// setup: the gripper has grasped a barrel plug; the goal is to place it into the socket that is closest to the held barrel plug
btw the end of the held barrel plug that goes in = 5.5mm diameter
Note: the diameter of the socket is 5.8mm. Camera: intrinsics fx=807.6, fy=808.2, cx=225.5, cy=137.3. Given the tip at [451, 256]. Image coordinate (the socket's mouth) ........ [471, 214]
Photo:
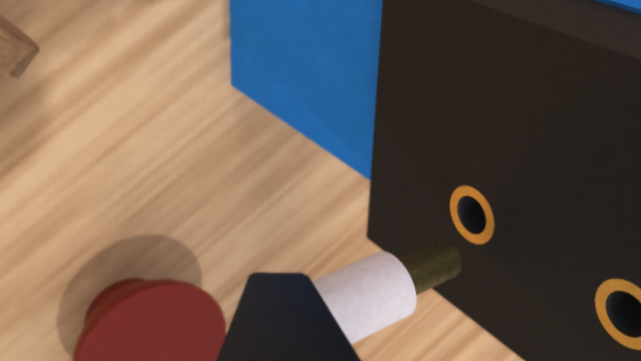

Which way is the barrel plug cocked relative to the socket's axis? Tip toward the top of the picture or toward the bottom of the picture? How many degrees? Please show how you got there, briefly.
Tip at [451, 256]
20 mm back along its center line: [340, 308]
If it were straight, that would be at [336, 300]
The difference has a component of 8.3 px toward the bottom of the picture
At about 7.78 px/mm, that's 8.3 / 7.78 = 1.1 mm
Its tail end leans asin(1.1 / 20) = 3° that way, so its tip points toward the top of the picture
Answer: 3 deg up
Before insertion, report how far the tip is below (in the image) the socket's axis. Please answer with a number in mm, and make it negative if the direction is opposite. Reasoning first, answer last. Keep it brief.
Tip at [451, 256], socket at [471, 214]
Gap along the axis ≈ 5.1 mm
Pushed straight in, it lands at [477, 246]
Its miss has a component of 31.4 px toward the bottom of the picture
Scale that way ≈ 7.04 px/mm
Offset = 31.4 / 7.04 = 4.5 mm
Answer: 4.5
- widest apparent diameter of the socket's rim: 41 px
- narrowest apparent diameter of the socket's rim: 26 px
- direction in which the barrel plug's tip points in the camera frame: [0.85, -0.28, 0.44]
